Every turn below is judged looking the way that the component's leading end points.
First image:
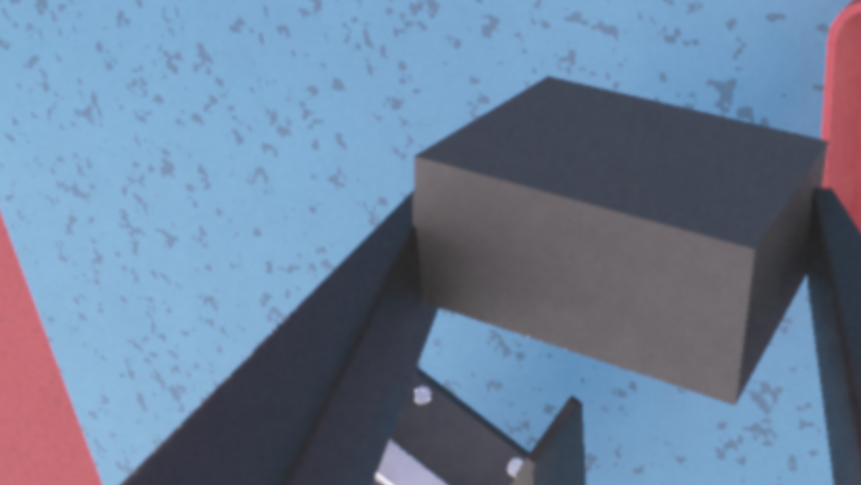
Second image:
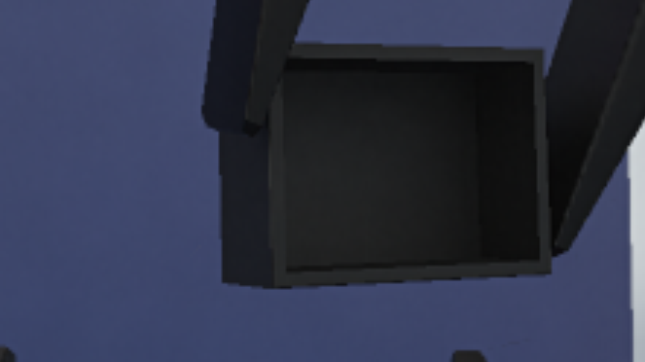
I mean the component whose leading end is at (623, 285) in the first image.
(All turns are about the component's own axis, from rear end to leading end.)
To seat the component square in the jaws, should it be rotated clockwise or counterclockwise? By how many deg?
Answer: 20.2° counterclockwise
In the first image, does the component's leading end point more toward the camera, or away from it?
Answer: Away
